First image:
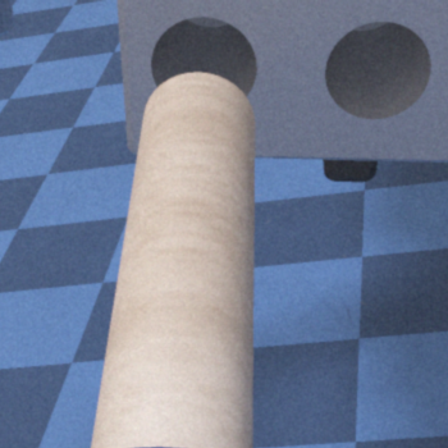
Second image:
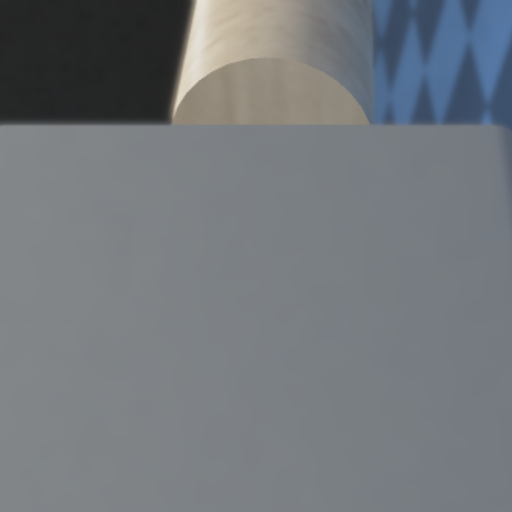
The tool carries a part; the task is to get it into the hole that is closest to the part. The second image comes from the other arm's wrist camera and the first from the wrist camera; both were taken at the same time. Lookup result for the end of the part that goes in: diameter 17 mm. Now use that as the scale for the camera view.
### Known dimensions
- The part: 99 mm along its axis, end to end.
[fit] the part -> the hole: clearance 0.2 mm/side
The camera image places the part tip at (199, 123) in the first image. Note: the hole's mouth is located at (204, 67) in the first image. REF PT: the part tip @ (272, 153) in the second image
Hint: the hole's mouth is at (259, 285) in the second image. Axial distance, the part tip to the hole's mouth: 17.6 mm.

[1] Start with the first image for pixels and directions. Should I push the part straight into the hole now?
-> Yes. It's lined up and straight, so guide it straight in.
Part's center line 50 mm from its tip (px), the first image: (181, 346)
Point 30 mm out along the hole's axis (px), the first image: (195, 168)
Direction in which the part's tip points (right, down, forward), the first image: [0.00, -0.71, 0.71]
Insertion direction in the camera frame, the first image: [0.00, -0.71, 0.71]
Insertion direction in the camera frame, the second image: [0.00, 0.72, -0.70]
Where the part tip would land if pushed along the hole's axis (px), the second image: (259, 285)
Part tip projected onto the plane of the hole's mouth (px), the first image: (204, 67)
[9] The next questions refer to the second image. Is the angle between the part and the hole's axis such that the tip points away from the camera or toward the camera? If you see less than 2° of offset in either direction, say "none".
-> none
